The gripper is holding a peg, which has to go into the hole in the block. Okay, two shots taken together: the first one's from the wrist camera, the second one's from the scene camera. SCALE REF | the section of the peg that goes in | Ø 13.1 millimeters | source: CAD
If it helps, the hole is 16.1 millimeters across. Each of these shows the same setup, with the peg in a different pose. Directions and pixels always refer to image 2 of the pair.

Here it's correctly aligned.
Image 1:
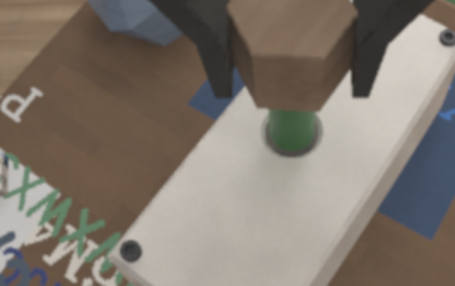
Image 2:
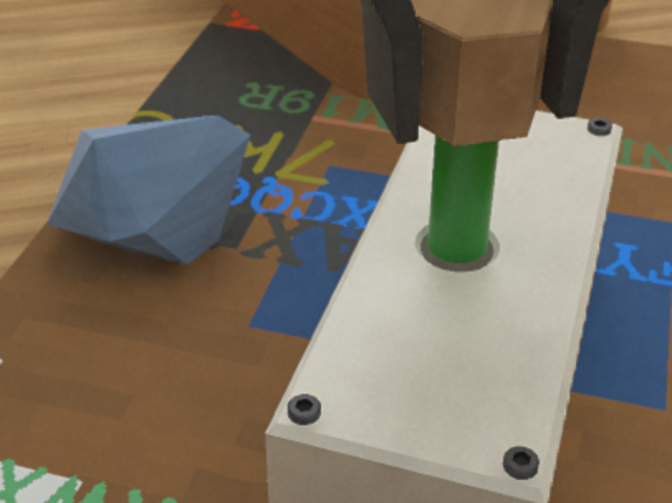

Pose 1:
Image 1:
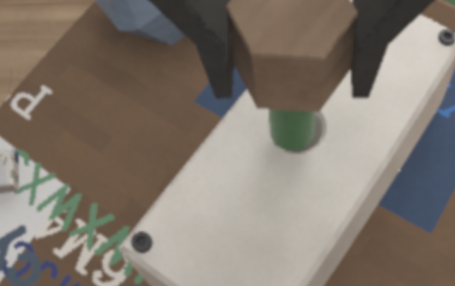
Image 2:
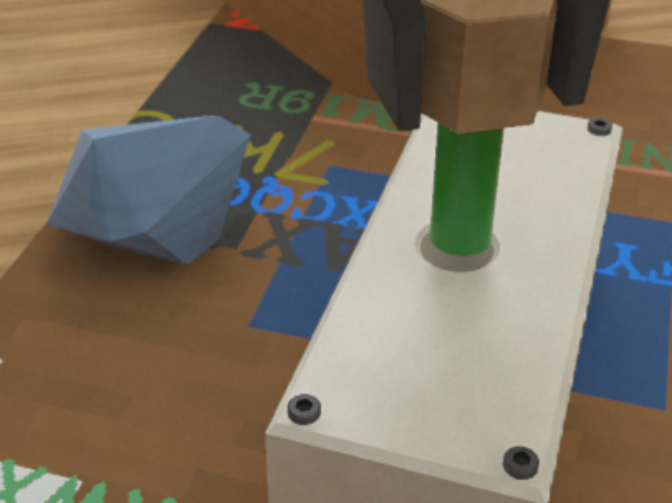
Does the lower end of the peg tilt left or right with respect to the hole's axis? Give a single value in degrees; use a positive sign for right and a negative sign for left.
0.0

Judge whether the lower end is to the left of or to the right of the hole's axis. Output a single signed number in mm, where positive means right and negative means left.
+0.5

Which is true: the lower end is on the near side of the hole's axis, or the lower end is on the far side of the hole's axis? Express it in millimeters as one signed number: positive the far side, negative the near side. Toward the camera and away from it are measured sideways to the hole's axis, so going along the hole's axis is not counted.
-4.7
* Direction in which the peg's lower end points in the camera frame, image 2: [-0.01, 0.80, 0.60]

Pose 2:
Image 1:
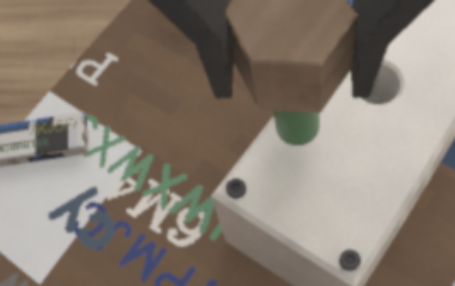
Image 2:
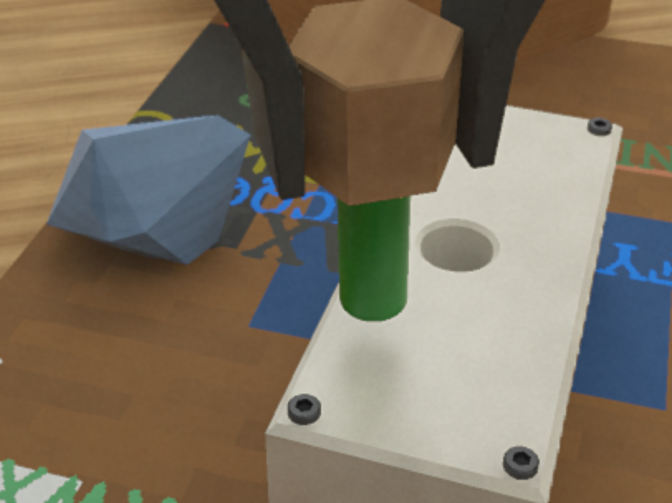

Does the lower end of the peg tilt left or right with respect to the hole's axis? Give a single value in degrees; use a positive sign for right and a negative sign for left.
+1.0

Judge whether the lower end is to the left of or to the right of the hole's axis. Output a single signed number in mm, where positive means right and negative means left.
-16.3

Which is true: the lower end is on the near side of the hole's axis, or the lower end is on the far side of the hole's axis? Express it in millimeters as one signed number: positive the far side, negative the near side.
-29.1
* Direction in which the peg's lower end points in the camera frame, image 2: [0.01, 0.77, 0.64]
